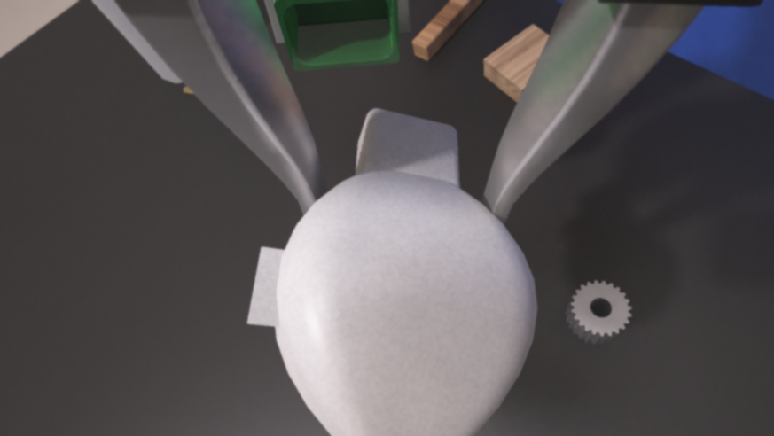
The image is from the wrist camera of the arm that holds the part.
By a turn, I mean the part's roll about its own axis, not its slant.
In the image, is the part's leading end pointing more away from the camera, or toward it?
Away
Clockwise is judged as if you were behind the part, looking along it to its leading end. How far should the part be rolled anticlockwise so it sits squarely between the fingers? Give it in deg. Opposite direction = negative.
17
